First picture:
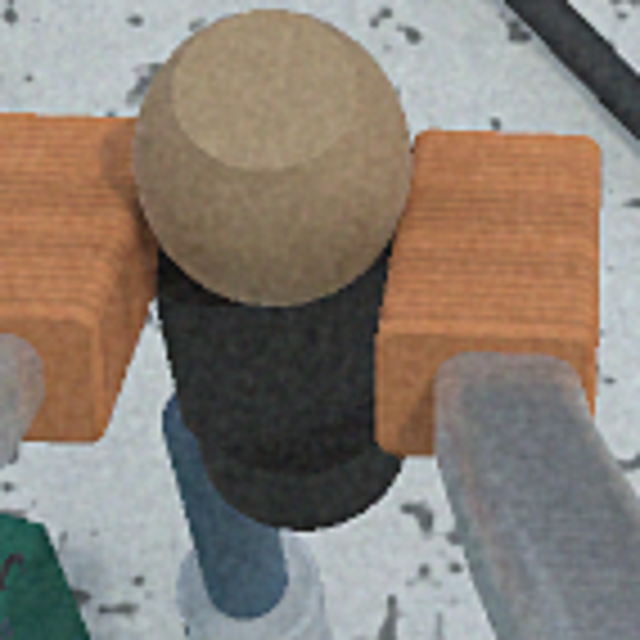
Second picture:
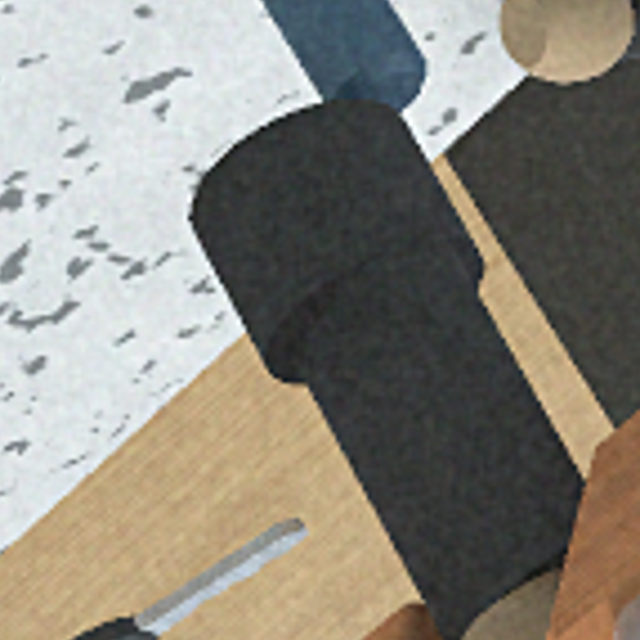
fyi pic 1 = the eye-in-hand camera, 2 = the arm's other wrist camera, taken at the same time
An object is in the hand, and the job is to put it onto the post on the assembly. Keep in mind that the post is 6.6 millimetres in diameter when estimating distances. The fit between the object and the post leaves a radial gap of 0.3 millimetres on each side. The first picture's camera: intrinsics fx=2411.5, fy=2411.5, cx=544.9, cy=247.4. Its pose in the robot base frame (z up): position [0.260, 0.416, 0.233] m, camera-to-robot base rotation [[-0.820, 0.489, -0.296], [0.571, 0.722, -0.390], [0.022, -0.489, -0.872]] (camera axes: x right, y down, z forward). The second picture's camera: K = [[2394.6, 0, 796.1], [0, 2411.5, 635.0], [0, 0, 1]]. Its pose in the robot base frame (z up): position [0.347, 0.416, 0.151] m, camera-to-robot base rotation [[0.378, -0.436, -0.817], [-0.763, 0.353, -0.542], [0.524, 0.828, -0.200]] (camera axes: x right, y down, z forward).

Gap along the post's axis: 0.5 mm
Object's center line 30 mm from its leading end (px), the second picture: (532, 596)
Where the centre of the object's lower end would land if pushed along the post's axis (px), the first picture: (304, 436)
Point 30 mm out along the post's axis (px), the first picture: (156, 190)
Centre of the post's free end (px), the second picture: (386, 99)
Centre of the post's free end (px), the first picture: (208, 414)
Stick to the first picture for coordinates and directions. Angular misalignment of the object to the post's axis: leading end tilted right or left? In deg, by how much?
Left, 1 degree
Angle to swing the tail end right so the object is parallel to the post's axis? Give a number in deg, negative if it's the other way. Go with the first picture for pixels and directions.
-1
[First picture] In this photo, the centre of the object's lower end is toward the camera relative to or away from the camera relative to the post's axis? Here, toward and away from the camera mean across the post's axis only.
Toward
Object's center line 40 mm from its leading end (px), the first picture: (271, 142)
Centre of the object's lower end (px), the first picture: (304, 434)
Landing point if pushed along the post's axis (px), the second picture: (294, 166)
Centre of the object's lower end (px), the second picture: (297, 172)
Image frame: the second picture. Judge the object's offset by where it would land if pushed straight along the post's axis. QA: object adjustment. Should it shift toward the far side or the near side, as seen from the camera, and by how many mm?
Near side, 1.3 mm
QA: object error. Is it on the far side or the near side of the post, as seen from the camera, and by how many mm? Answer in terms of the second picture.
Far side, 1.3 mm
